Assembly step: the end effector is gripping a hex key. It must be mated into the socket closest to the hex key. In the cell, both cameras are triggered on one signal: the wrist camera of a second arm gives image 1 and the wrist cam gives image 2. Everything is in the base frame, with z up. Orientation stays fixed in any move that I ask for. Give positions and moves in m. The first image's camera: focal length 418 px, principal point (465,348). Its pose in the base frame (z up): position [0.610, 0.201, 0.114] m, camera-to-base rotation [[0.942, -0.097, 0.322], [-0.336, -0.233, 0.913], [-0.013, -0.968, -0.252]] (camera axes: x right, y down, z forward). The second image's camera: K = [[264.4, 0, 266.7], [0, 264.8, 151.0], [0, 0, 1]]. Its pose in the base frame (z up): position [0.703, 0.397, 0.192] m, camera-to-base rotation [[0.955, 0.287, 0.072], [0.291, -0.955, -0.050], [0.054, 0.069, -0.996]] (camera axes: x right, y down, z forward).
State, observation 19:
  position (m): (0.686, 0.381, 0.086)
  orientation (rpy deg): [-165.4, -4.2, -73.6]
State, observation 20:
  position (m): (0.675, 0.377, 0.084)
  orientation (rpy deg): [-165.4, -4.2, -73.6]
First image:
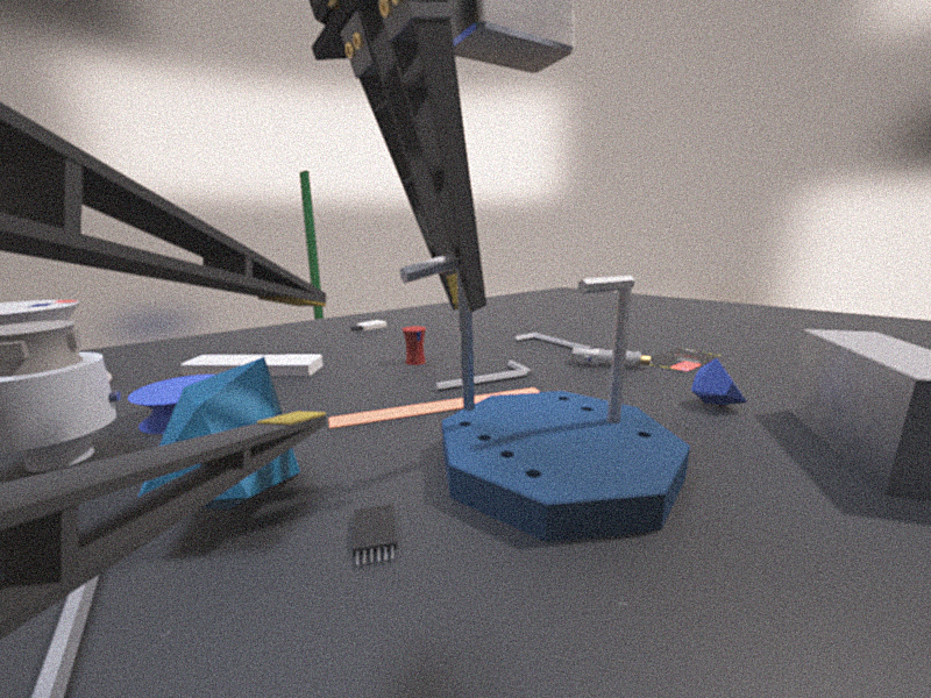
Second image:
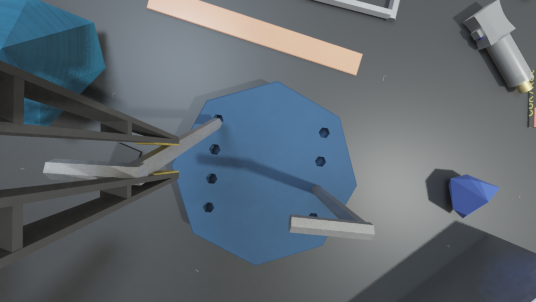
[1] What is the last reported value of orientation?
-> [-165.4, -4.2, -73.6]
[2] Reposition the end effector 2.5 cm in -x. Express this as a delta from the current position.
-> (-0.025, 0.000, 0.000)
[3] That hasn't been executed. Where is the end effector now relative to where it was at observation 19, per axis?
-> (-0.011, -0.004, -0.002)
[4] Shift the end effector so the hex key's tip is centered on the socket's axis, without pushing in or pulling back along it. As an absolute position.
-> (0.674, 0.379, 0.084)
